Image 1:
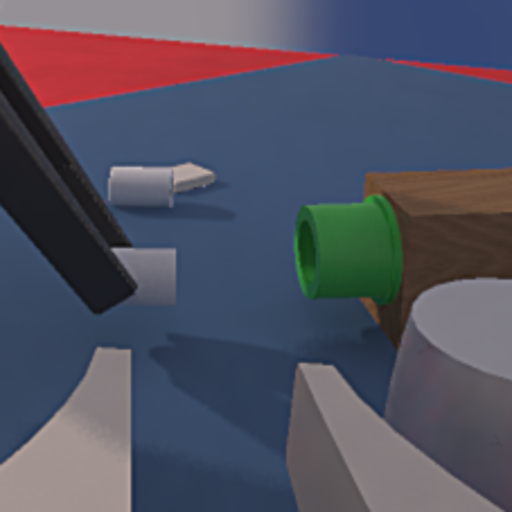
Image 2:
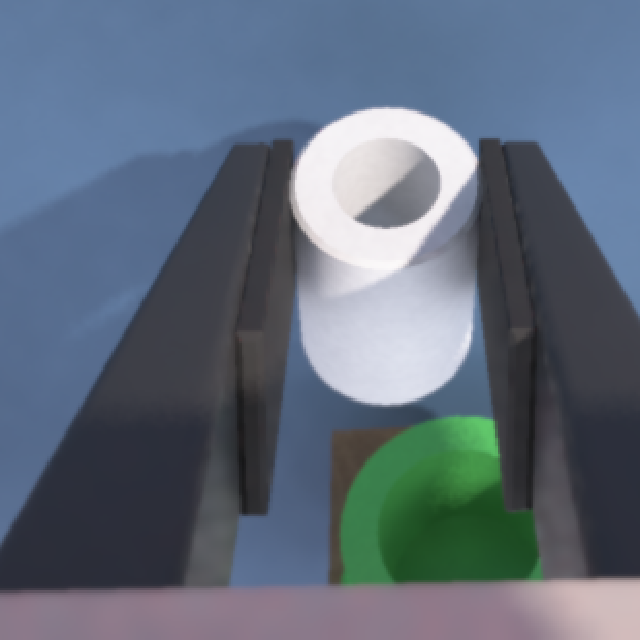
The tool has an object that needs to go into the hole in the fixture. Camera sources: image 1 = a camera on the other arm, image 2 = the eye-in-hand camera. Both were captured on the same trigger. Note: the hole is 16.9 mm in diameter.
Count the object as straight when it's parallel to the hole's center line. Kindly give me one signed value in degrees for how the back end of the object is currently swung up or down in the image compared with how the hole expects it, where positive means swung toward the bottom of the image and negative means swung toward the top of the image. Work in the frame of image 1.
-3°

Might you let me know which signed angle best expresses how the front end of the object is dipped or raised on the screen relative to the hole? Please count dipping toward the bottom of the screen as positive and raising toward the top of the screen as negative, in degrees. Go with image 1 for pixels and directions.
+3°

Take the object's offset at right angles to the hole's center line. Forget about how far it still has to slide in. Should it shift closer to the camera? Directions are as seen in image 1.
No

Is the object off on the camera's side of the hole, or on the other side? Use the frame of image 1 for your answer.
the camera's side

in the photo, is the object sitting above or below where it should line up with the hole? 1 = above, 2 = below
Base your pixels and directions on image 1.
2

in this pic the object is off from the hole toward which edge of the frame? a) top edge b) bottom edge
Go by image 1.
b

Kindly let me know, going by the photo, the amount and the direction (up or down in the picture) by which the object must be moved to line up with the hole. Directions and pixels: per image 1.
Up, 5.4 mm

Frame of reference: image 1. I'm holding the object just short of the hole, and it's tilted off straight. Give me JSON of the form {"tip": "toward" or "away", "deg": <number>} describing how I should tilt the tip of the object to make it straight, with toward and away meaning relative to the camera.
{"tip": "away", "deg": 4}

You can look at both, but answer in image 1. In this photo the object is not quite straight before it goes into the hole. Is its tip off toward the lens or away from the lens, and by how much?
Toward the lens, 4°
